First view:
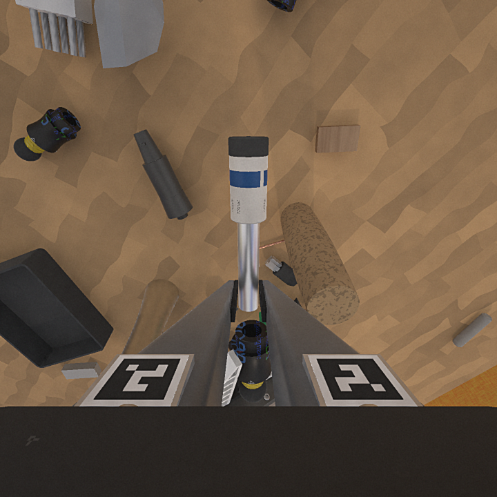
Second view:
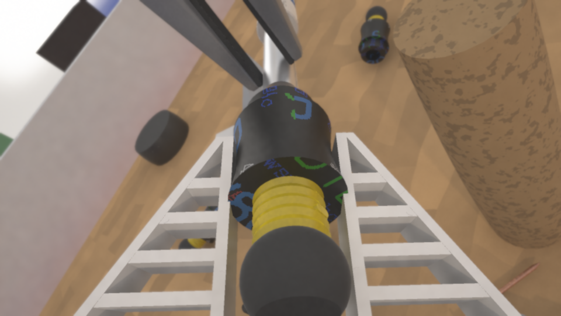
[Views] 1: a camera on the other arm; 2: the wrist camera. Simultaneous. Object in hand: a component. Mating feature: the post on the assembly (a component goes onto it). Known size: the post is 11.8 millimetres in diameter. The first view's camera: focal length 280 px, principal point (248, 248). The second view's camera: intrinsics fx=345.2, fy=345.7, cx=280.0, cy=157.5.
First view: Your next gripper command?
Move the component 2.0 mm left and 3.2 mm to the far side. Then push it straight on.
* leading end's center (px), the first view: (251, 330)
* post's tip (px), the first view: (248, 305)
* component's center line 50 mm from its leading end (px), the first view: (252, 387)
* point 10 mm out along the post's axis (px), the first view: (248, 319)
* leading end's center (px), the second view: (280, 116)
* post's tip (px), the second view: (280, 97)
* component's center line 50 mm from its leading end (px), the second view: (295, 285)
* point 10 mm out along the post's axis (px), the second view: (281, 115)
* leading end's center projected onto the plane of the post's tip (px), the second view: (279, 87)
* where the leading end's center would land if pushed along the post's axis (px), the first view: (251, 308)
